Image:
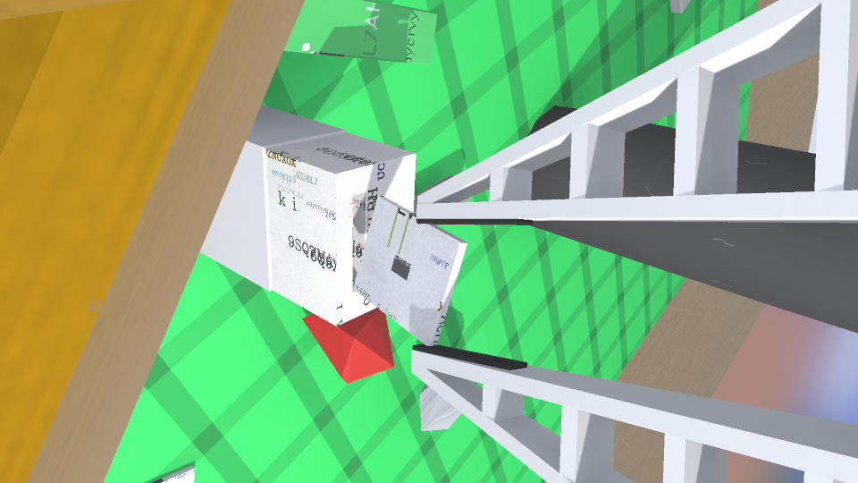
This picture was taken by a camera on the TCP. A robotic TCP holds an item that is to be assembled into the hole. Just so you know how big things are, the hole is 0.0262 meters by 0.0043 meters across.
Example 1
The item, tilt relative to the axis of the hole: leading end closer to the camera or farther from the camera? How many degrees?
10 degrees farther
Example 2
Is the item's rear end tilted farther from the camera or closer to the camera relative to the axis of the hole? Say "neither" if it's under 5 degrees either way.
closer
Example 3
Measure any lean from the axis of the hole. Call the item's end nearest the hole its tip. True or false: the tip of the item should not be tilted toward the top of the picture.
True
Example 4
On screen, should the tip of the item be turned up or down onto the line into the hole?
down
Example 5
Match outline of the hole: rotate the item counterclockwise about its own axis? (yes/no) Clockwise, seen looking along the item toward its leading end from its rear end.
yes
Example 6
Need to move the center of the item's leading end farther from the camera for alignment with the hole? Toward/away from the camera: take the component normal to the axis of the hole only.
yes
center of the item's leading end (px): (368, 243)
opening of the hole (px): (360, 242)
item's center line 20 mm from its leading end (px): (415, 274)
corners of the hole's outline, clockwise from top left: (354, 196), (366, 192), (365, 285), (353, 290)
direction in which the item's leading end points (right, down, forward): [-0.59, -0.34, 0.73]
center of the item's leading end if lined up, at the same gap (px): (380, 251)
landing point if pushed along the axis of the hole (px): (347, 234)
